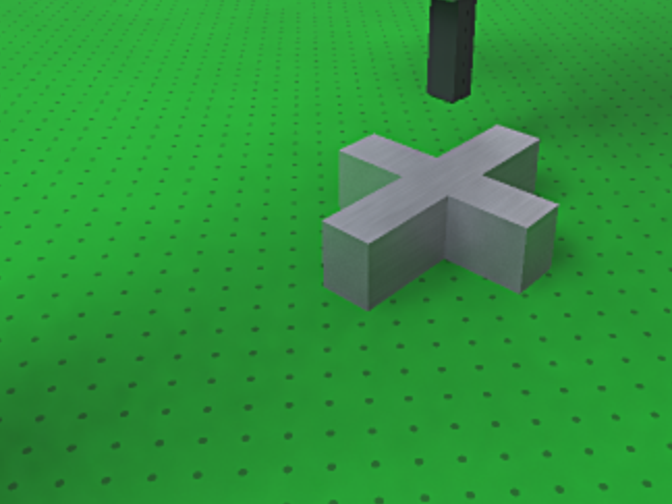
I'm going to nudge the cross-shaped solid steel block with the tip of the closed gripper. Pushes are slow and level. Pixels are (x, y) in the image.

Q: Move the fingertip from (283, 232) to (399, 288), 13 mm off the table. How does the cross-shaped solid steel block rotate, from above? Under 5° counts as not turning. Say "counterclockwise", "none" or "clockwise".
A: counterclockwise
